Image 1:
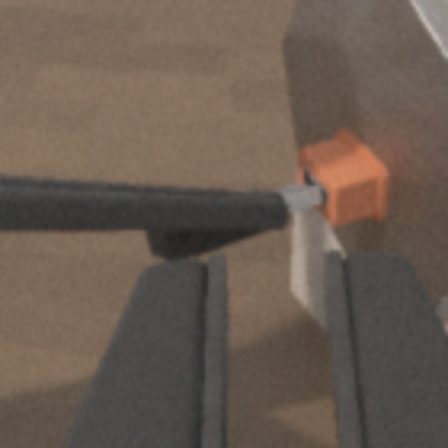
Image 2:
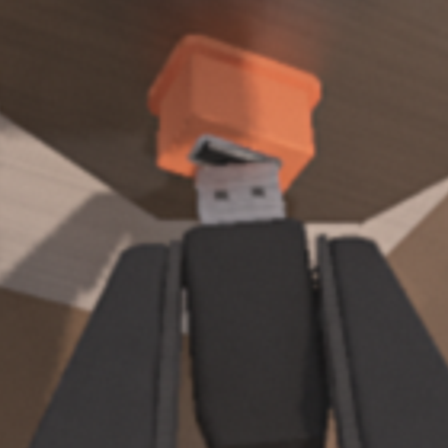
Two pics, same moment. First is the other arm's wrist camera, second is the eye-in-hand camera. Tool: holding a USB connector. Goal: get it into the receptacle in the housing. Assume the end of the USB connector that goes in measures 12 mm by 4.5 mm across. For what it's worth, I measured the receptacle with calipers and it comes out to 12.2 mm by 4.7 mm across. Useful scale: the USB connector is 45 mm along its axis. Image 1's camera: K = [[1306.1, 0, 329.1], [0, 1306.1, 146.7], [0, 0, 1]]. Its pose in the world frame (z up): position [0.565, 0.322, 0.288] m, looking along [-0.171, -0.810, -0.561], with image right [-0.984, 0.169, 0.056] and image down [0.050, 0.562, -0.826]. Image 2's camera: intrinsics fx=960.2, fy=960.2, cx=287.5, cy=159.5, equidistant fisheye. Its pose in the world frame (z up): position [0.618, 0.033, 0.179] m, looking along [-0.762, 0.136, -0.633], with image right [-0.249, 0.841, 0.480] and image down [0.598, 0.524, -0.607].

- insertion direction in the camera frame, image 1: [0.86, -0.24, 0.44]
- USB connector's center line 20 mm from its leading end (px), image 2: (249, 285)
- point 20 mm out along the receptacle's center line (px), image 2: (238, 268)
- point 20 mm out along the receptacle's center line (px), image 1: (248, 207)
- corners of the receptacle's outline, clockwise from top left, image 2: (205, 138), (278, 162), (264, 180), (192, 158)

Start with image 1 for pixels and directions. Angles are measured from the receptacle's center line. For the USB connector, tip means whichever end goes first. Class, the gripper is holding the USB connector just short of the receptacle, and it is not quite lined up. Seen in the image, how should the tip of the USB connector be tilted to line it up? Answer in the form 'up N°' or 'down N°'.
down 2.5°
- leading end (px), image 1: (310, 192)
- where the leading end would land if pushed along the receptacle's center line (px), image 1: (316, 190)
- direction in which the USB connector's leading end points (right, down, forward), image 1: [0.83, -0.27, 0.49]
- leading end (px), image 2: (236, 173)

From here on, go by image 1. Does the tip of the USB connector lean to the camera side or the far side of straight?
It leans to the far side, by 3.1°.

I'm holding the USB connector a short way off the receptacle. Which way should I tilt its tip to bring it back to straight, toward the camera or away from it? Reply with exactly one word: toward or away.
toward
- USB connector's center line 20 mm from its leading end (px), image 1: (245, 215)

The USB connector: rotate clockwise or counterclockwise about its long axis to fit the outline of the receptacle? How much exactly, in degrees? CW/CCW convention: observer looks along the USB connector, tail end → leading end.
clockwise, 28.3 deg

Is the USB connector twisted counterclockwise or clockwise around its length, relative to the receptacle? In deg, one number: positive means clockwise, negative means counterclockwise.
-28.3
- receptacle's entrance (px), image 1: (315, 187)
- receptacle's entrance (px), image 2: (235, 160)
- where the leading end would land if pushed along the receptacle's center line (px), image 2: (236, 164)
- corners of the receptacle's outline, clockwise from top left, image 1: (304, 168), (327, 193), (326, 207), (304, 182)

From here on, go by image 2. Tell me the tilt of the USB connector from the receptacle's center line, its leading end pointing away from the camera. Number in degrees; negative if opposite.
-1.7

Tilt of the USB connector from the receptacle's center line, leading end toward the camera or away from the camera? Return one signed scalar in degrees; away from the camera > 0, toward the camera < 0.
-1.7
